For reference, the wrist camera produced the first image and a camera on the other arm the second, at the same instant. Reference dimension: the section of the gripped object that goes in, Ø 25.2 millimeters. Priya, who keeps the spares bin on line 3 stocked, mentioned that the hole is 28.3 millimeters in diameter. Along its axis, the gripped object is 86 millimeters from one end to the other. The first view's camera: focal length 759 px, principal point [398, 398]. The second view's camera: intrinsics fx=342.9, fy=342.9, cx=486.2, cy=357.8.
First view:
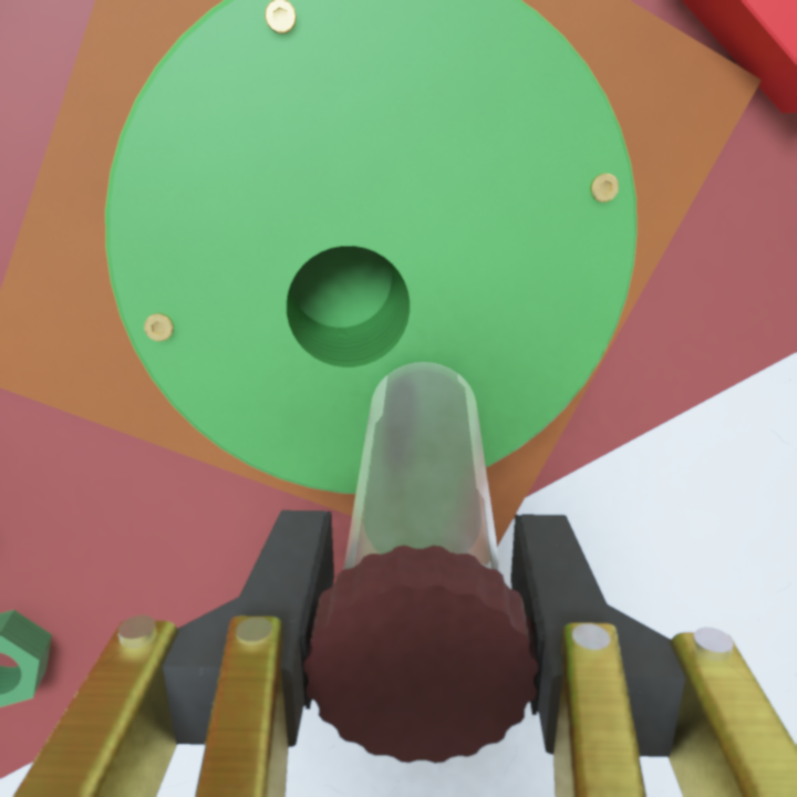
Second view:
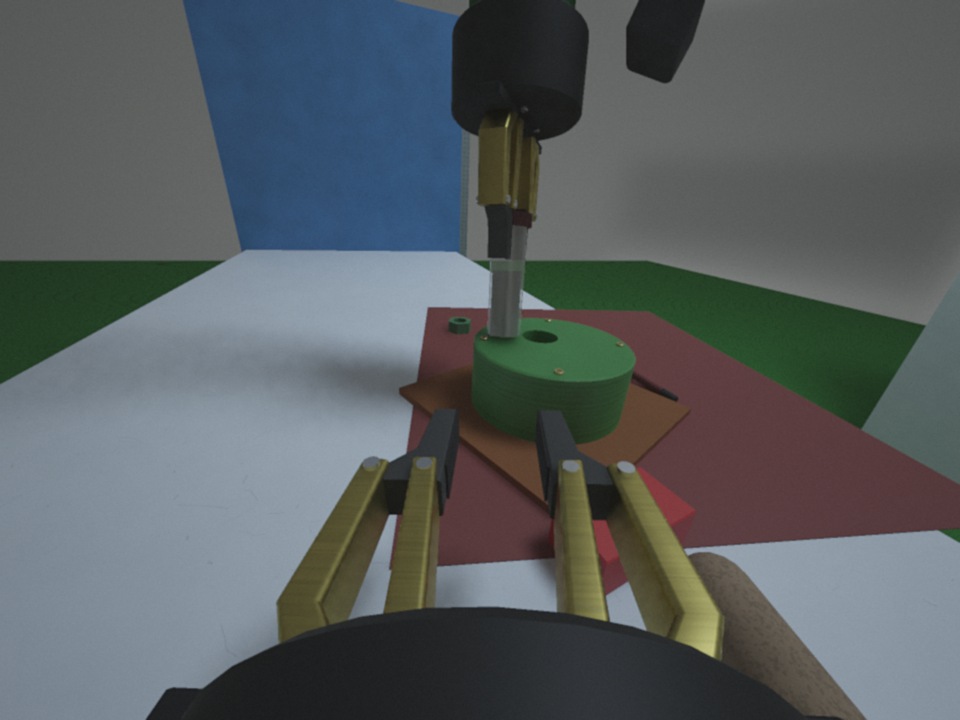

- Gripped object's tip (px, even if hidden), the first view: [423, 409]
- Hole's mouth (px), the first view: [348, 308]
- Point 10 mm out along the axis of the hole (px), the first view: [351, 318]
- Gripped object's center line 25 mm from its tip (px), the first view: [422, 460]
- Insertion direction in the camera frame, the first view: [-0.12, -0.33, 0.94]
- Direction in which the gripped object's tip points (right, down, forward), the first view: [0.04, -0.41, 0.91]
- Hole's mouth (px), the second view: [540, 336]
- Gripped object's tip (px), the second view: [503, 335]
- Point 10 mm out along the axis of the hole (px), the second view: [541, 324]
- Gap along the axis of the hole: 2.1 mm
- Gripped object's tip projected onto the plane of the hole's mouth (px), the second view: [503, 337]
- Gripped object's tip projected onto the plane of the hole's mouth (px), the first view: [422, 406]

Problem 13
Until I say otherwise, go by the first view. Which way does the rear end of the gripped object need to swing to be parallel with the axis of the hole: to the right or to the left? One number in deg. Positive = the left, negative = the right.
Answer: -9.8

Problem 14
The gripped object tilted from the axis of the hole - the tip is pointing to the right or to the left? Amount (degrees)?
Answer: Right, 9.8°

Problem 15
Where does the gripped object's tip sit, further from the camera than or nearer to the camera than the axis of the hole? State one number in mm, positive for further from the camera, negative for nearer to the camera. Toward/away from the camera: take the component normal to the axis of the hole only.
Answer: 28.9

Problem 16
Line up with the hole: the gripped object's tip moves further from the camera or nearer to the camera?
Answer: Nearer

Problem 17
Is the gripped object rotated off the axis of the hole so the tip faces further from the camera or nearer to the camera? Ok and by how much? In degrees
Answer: Nearer, 1.3°

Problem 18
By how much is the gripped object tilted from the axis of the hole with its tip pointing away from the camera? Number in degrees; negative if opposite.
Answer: -1.3

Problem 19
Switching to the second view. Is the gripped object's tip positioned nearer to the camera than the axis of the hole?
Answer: Yes
